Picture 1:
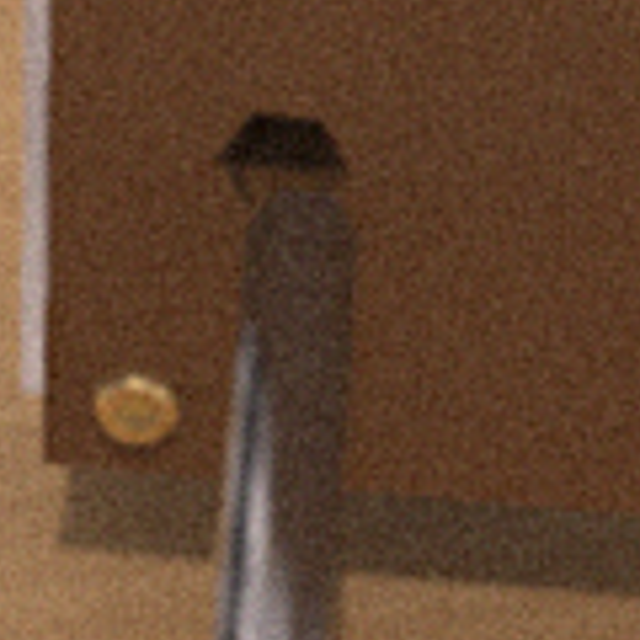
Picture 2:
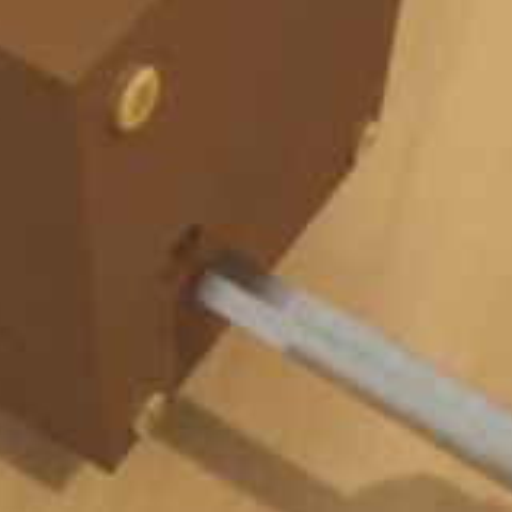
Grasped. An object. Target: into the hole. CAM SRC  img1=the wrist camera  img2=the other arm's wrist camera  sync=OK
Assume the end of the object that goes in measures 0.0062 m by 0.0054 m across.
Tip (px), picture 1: (303, 228)
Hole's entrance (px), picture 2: (182, 259)
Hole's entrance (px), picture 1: (282, 168)
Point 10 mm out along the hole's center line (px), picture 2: (276, 311)
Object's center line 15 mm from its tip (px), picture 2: (349, 354)
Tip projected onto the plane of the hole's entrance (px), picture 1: (304, 200)
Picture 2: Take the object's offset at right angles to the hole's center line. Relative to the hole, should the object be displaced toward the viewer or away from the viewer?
Toward the viewer
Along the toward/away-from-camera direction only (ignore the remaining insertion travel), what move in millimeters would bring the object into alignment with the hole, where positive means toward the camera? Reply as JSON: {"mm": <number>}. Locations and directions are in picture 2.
{"mm": 2}
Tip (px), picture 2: (211, 272)
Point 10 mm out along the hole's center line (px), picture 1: (275, 297)
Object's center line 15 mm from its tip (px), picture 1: (286, 427)
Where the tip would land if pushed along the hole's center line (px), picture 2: (191, 261)
